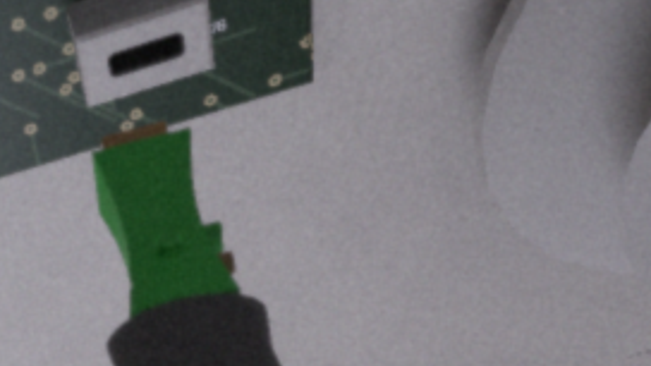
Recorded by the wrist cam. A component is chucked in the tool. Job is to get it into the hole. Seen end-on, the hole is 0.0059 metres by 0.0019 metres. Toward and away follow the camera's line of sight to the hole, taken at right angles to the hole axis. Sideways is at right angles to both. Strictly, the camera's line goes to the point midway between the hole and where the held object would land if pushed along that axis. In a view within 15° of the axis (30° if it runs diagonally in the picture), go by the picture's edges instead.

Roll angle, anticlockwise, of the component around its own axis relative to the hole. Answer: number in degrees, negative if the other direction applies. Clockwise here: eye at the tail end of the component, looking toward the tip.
-3

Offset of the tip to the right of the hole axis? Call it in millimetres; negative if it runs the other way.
-2.9

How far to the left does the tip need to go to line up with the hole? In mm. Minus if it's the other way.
-2.9

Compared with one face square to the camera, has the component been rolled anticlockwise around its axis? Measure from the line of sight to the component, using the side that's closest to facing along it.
No
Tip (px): [133, 134]

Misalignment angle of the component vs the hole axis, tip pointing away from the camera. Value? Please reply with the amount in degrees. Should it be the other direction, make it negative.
-3

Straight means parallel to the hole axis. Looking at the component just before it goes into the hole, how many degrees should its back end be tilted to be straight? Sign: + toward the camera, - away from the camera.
+3°

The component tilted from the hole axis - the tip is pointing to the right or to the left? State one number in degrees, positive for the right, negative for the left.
2

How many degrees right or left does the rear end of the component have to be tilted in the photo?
2° right.
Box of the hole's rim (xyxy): [111, 36, 181, 74]
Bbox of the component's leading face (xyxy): [100, 120, 165, 147]
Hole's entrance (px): [146, 55]
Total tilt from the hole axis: 4 degrees
